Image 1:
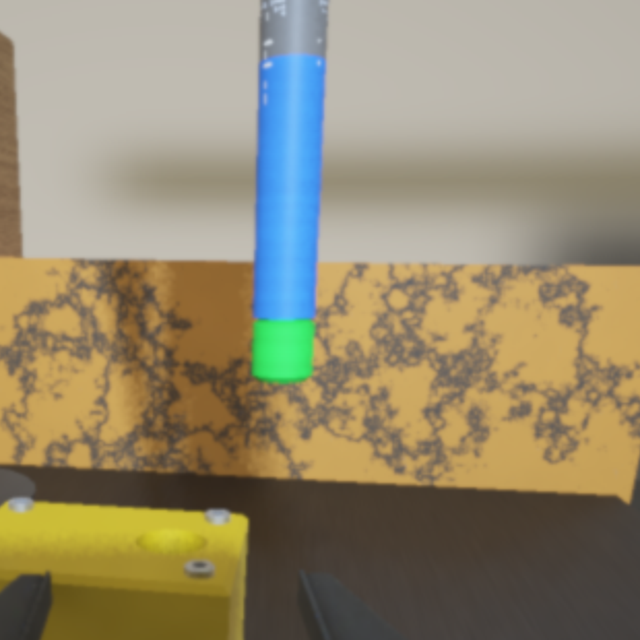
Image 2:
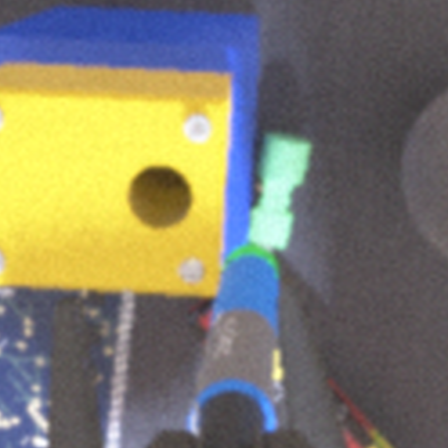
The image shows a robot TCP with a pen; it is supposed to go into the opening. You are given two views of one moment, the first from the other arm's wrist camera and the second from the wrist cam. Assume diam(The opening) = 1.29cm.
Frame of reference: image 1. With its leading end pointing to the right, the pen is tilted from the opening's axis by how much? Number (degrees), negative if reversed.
1

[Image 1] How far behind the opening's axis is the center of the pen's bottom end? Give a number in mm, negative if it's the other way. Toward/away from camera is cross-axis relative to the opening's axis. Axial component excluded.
-7.1
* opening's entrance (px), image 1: [171, 541]
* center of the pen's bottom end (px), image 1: [281, 380]
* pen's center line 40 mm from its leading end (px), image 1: [291, 97]
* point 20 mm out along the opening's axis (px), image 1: [173, 431]
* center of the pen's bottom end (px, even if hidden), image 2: [250, 269]
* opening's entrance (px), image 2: [159, 196]
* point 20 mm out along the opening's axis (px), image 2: [151, 219]
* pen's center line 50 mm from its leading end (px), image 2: [240, 353]
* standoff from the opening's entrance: 30.0 mm
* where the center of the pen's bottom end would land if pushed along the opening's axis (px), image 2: [250, 229]
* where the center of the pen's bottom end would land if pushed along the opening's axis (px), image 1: [271, 559]
